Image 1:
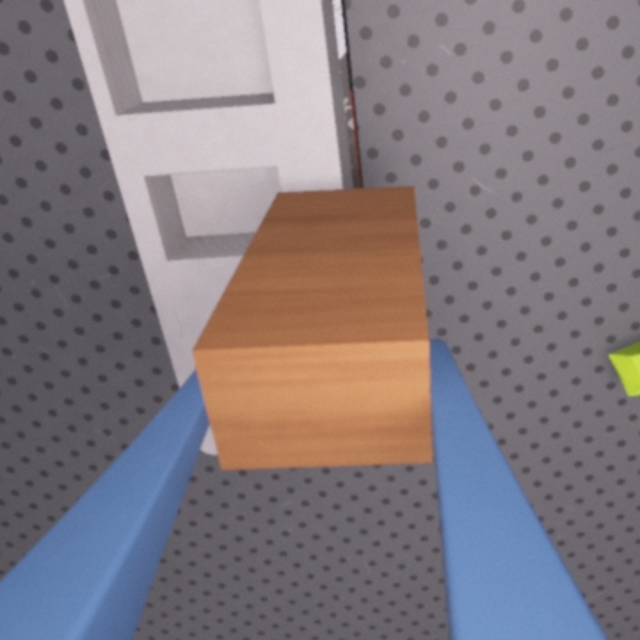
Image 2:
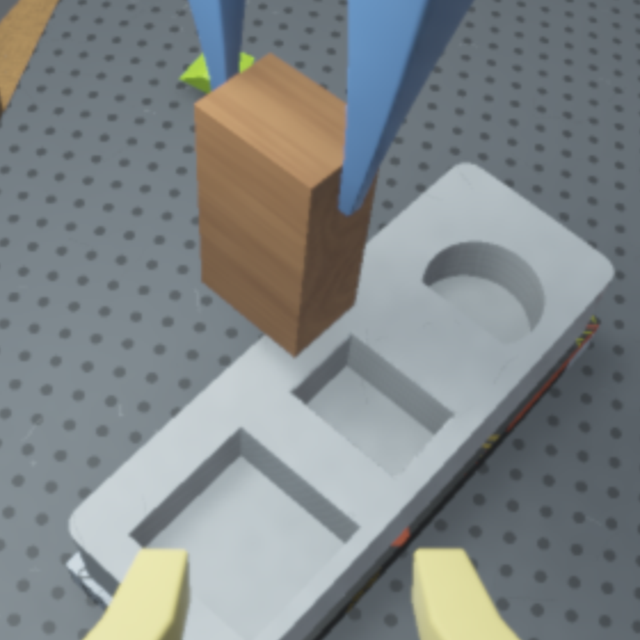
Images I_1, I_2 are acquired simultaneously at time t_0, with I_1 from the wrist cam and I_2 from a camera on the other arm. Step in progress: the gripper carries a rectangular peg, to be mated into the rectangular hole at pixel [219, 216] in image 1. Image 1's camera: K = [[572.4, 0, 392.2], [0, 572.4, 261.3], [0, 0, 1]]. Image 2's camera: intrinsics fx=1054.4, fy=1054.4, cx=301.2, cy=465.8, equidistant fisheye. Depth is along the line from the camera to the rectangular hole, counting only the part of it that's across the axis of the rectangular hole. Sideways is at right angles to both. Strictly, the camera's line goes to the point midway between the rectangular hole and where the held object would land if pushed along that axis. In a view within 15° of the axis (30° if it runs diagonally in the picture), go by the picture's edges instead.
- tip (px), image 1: (349, 232)
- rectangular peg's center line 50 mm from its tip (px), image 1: (333, 321)
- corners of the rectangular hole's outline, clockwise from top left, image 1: (142, 177), (276, 167), (290, 253), (166, 261)
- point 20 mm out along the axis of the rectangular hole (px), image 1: (200, 242)
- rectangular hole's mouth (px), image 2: (373, 402)
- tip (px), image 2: (278, 293)
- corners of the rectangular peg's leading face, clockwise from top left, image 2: (201, 281), (262, 232), (355, 305), (294, 358)
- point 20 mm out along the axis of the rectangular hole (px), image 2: (381, 369)
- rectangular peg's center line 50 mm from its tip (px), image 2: (284, 190)
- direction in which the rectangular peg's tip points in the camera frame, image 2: [-0.05, 0.42, 0.91]
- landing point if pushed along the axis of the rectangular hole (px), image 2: (276, 315)
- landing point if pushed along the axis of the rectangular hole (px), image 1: (352, 216)
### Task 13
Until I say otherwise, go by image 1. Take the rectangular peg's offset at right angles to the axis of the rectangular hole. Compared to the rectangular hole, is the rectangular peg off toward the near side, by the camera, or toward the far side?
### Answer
Toward the near side, 19.7 mm.
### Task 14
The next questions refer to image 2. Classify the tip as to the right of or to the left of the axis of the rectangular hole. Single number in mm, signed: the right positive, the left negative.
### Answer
-34.0
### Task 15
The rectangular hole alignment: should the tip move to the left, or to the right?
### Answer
right
